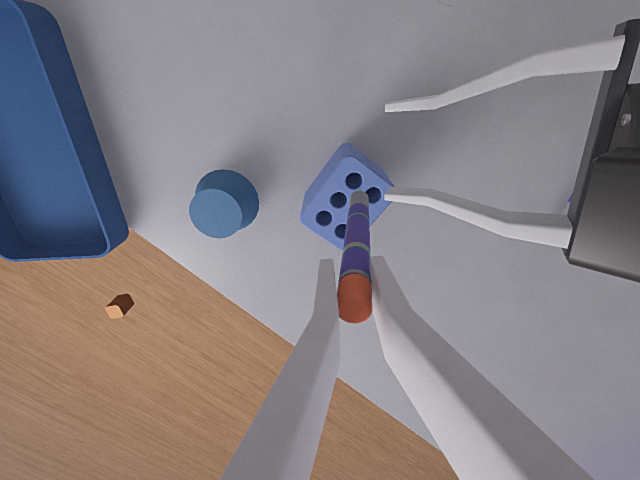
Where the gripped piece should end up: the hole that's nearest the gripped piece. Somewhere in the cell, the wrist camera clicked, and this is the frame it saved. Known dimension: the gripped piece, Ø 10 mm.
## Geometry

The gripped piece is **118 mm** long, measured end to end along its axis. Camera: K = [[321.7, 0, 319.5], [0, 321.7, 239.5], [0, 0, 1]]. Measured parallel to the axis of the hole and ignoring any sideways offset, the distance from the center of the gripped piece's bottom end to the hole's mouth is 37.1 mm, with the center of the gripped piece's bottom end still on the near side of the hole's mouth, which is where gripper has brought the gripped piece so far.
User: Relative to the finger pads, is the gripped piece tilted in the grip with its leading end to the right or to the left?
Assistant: Right

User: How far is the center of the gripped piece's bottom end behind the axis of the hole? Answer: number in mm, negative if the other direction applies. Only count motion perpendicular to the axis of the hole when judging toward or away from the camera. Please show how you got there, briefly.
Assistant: Leading end at [359, 189], hole at [354, 181]
Gap along the axis ≈ 37.1 mm
Pushed straight in, it lands at [354, 174]
Its miss has a component of 6.2 px toward the viewer
Scale that way ≈ 1.39 px/mm
Offset = 6.2 / 1.39 = 4.5 mm
=> -4.5

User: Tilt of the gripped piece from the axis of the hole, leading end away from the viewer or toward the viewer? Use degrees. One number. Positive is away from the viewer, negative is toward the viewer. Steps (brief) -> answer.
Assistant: Leading end at [359, 189]
50 mm back along its center line: [358, 219]
If it were straight, that would be at [370, 220]
The difference has a component of 4.2 px toward the viewer
At about 2.03 px/mm, that's 4.2 / 2.03 = 2.1 mm
Its back end leans asin(2.1 / 50) = 2° that way, so its leading end points away from the viewer
=> 2

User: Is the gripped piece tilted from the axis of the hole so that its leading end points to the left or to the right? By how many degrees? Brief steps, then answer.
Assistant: Leading end at [359, 189]
50 mm back along its center line: [358, 219]
If it were straight, that would be at [370, 220]
The difference has a component of 11.2 px to the left
At about 2.22 px/mm, that's 11.2 / 2.22 = 5.0 mm
Its back end leans asin(5.0 / 50) = 6° that way, so its leading end points to the right
=> Right, 6°

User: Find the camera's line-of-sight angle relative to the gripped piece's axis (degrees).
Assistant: 16°

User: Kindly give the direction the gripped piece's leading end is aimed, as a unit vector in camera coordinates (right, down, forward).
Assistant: [0.13, -0.42, 0.90]
